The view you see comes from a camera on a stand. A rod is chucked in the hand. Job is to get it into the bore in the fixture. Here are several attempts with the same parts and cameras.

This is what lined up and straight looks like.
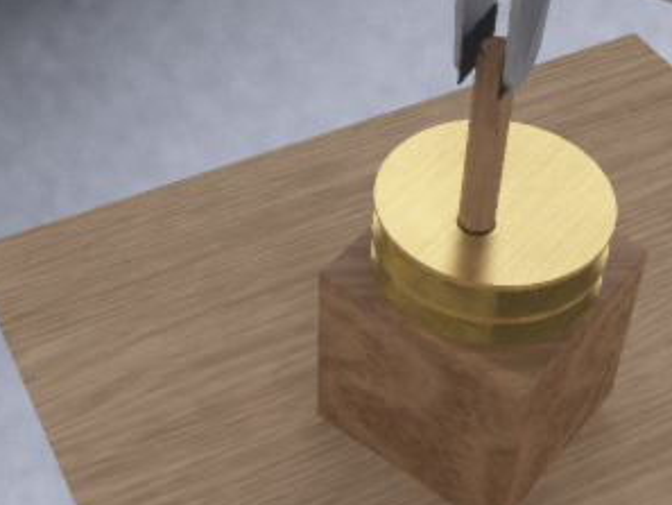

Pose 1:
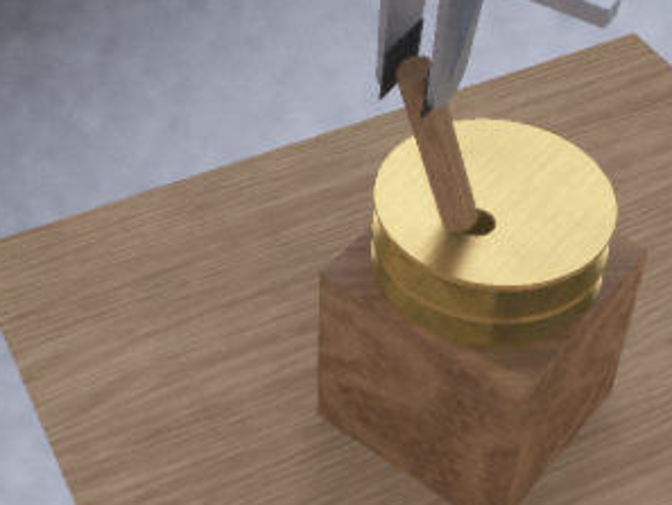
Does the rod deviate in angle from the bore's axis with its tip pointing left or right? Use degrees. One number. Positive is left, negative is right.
-14
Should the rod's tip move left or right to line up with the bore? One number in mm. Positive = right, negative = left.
5.5
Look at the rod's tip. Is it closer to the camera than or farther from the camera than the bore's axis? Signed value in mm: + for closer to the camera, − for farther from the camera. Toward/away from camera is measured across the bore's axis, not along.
2.5
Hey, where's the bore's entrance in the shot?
[476, 222]
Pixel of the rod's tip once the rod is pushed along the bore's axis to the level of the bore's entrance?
[459, 225]
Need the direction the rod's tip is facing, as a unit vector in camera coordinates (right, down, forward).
[0.28, 0.61, 0.74]
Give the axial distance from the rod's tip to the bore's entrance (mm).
3.0

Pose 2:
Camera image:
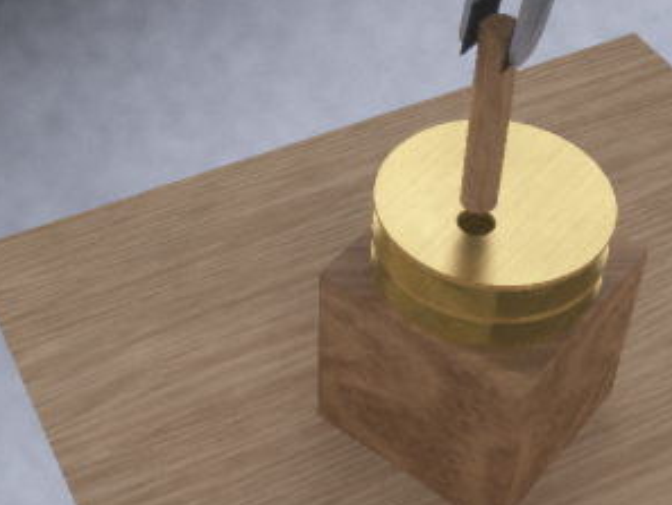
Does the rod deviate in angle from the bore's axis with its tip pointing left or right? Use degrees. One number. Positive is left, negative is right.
0
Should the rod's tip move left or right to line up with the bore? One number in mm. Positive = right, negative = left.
0.2
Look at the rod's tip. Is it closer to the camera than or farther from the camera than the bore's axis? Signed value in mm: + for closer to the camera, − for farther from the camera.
0.1
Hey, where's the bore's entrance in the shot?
[476, 222]
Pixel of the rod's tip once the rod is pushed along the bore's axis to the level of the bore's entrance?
[475, 222]
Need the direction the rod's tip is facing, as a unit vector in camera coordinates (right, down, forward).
[0.01, 0.72, 0.69]
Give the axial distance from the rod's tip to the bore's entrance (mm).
9.2

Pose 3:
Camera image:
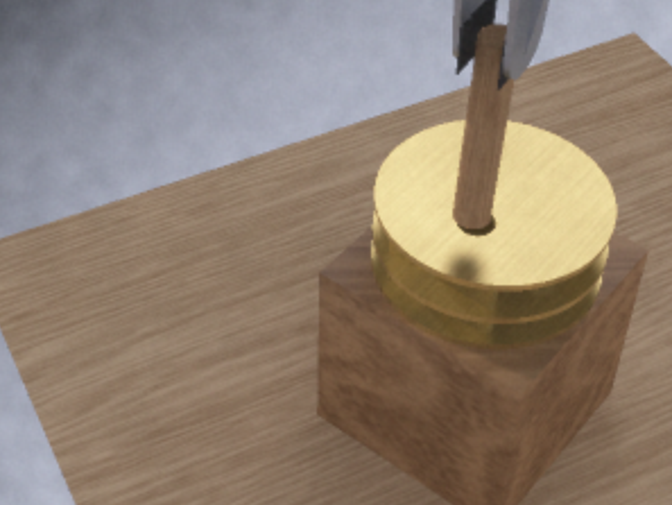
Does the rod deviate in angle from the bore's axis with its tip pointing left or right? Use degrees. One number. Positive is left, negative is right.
1
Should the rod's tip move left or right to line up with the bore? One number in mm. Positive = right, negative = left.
1.8
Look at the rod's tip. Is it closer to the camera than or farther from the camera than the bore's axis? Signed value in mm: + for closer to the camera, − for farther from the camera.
9.8
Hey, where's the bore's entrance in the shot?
[476, 222]
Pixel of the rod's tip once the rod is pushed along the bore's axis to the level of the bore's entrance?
[468, 241]
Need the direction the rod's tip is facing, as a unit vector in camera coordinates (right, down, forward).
[-0.02, 0.74, 0.68]
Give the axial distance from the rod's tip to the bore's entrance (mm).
11.0

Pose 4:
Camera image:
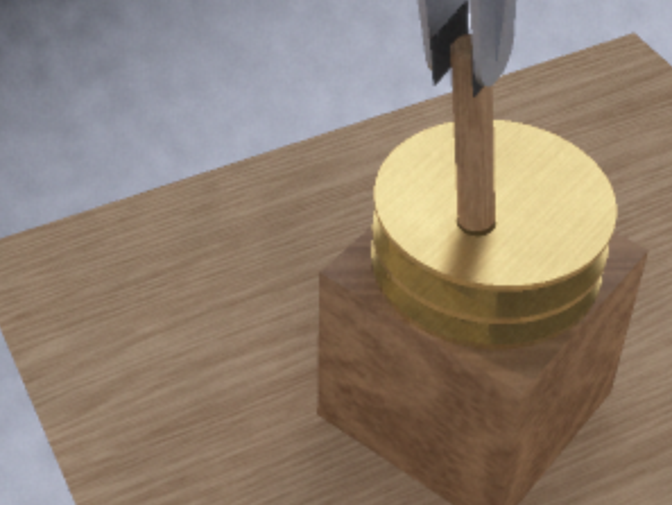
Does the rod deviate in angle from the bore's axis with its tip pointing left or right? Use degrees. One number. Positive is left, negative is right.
-7
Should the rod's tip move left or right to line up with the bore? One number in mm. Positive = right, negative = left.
-0.1
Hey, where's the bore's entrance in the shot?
[476, 222]
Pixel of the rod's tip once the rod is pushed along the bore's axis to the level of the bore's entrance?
[476, 222]
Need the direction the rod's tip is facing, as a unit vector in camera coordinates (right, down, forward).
[0.12, 0.73, 0.67]
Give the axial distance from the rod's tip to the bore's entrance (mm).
0.8

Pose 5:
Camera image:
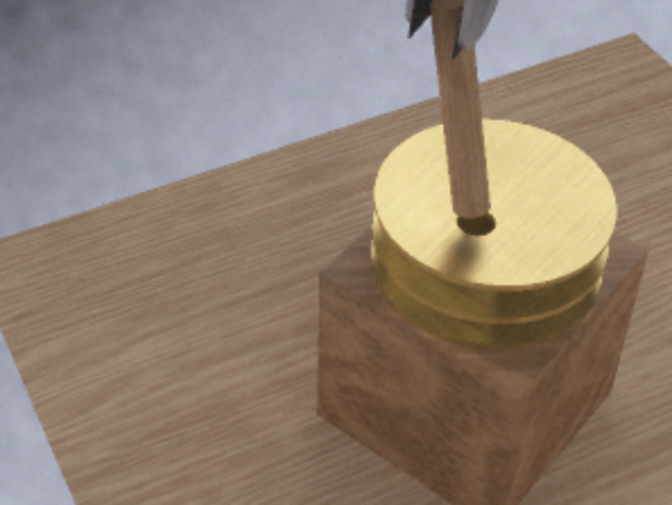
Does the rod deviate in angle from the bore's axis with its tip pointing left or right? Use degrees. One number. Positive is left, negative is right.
-12
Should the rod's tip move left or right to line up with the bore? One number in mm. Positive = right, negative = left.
1.8
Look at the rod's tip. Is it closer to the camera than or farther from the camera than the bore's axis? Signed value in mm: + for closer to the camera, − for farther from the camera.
4.4
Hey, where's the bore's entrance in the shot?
[476, 222]
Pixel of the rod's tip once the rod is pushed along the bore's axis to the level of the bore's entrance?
[469, 230]
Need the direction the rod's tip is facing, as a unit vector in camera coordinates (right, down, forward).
[0.15, 0.89, 0.42]
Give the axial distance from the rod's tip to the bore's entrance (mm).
9.0

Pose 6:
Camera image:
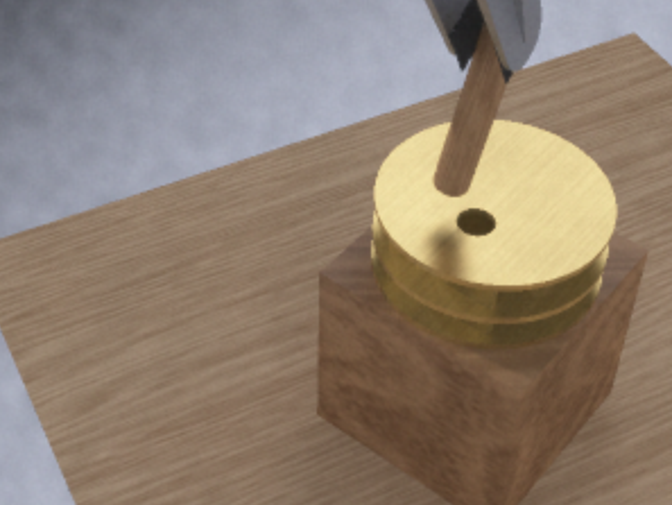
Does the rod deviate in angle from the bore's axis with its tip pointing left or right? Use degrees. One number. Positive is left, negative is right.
9
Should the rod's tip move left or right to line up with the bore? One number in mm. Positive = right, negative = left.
10.1
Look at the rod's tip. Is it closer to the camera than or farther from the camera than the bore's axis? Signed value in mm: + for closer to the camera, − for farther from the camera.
-3.7
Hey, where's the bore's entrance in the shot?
[476, 222]
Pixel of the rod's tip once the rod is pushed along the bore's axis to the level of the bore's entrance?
[447, 211]
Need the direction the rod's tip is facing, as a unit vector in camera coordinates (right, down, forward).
[-0.13, 0.64, 0.76]
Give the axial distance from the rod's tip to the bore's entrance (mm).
12.3

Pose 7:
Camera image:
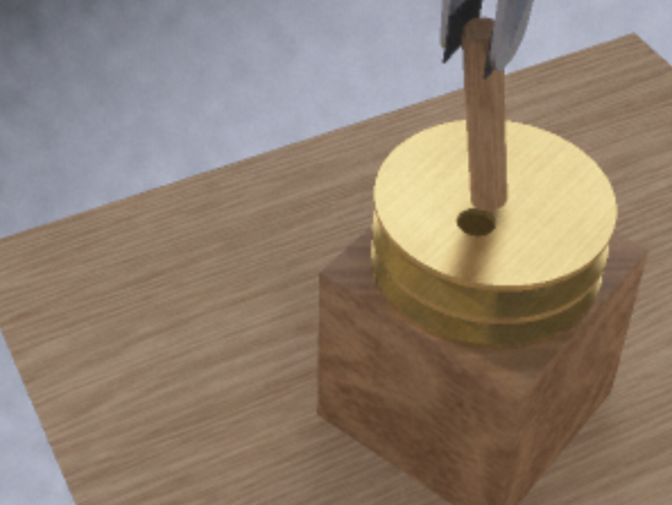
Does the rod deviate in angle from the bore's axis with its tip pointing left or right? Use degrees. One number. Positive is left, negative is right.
-7
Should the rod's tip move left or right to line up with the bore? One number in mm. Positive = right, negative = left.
-3.4
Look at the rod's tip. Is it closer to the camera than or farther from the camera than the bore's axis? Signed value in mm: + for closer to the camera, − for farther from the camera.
-8.4
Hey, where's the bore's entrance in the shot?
[476, 222]
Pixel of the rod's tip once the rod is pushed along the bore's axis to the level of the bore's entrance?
[488, 206]
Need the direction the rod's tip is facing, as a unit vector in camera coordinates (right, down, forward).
[0.14, 0.71, 0.69]
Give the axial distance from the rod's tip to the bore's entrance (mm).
2.8
